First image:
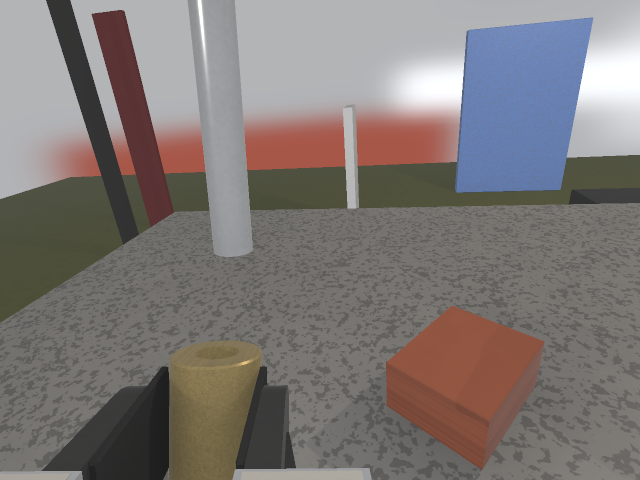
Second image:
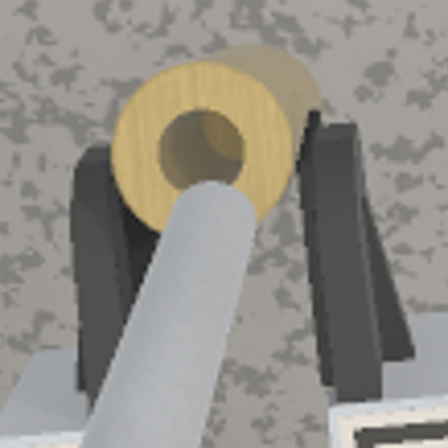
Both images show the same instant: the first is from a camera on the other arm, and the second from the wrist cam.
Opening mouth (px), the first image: (217, 352)
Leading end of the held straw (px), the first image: (233, 250)
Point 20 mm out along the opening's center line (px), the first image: (218, 254)
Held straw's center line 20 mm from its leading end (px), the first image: (224, 144)
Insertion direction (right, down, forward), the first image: [-0.01, 1.00, 0.00]
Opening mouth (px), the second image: (201, 152)
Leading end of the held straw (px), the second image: (213, 220)
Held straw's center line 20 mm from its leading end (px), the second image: (174, 342)
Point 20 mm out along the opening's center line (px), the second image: (165, 180)
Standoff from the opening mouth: 20.9 mm
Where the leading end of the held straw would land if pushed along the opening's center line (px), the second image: (244, 186)
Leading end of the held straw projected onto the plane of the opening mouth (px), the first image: (232, 358)
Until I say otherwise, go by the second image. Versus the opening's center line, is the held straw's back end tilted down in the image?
Yes
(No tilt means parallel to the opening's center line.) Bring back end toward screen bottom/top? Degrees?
Toward screen top, 17°
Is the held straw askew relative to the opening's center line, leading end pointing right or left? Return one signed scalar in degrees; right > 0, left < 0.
0
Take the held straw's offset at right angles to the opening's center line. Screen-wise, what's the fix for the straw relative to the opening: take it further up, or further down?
Take it further up on the screen.
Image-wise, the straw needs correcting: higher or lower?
Higher
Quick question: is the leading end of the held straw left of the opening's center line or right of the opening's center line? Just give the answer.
Right
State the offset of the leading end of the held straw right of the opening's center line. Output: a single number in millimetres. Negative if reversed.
4.2
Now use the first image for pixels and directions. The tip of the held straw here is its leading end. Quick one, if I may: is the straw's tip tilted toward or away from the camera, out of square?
Away
